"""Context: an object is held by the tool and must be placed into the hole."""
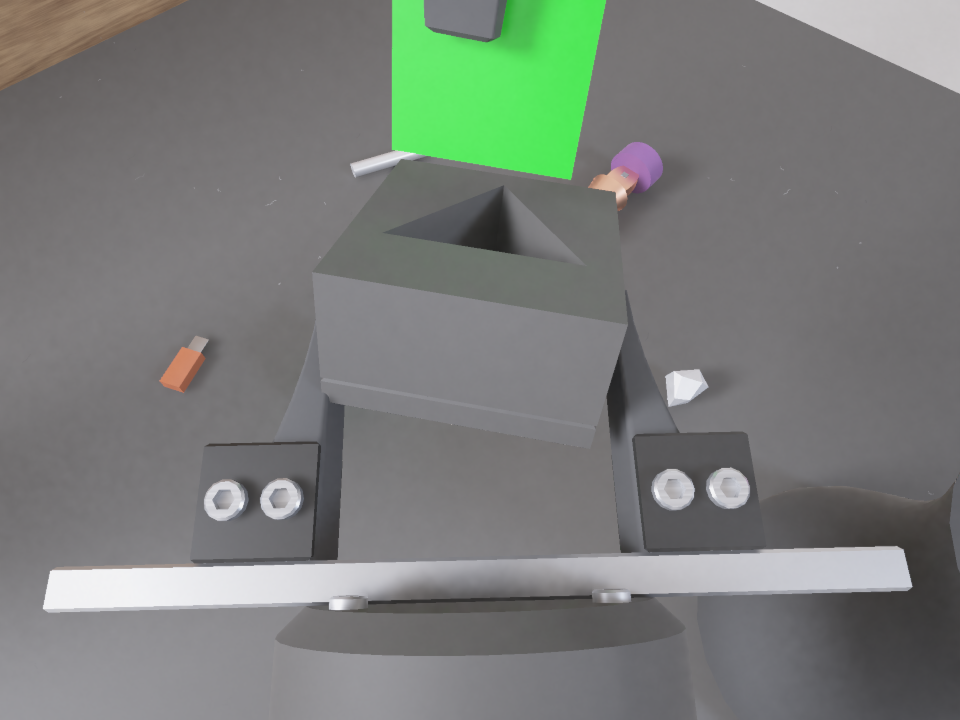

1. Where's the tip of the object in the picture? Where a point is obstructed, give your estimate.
[489, 147]
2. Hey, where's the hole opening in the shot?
[491, 224]
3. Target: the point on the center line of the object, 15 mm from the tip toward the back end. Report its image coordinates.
[500, 46]
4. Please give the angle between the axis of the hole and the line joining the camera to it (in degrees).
66°
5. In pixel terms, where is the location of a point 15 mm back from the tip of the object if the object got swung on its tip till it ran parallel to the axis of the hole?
[500, 46]
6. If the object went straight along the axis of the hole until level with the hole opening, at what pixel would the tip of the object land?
[483, 205]
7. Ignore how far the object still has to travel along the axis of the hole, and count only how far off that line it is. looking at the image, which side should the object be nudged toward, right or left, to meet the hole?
right
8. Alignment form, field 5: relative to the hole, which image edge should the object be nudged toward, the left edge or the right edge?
Right edge
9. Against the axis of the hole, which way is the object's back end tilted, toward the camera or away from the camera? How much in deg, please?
toward, 1°
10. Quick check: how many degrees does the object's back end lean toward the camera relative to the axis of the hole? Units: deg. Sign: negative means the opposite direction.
1
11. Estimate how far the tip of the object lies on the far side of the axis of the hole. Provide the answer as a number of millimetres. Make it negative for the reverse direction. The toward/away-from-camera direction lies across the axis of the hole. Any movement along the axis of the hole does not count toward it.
8
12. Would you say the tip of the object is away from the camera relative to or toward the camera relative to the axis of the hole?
away
